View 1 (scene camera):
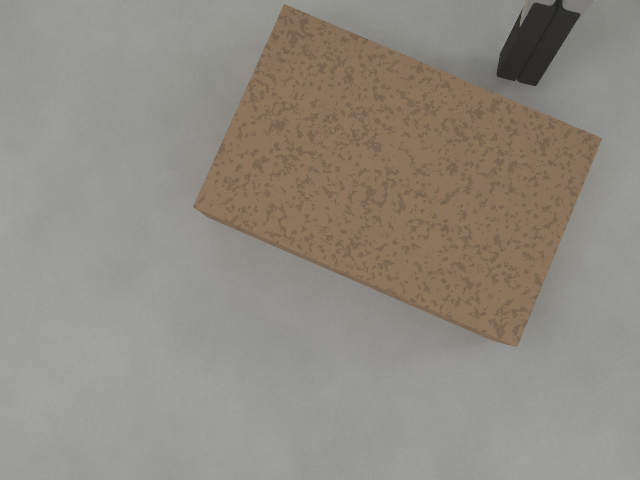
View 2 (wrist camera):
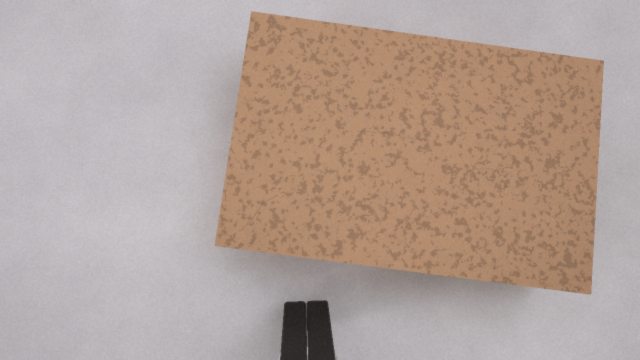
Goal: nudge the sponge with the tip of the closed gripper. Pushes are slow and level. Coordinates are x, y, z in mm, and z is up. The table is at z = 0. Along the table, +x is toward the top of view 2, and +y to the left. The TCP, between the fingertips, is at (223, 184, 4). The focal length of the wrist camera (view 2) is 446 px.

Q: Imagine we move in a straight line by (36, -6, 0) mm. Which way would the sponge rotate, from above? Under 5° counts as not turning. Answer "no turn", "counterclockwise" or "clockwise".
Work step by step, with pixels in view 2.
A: The push goes from (306, 315) to (327, 199).
In view 2, it goes mostly up.
The center of mass is at (405, 158). Projected to the push's height, it's at (398, 163).
The push's line passes left of the center of mass.
Pushing up, left of the center of mass, turns it clockwise.
Answer: clockwise
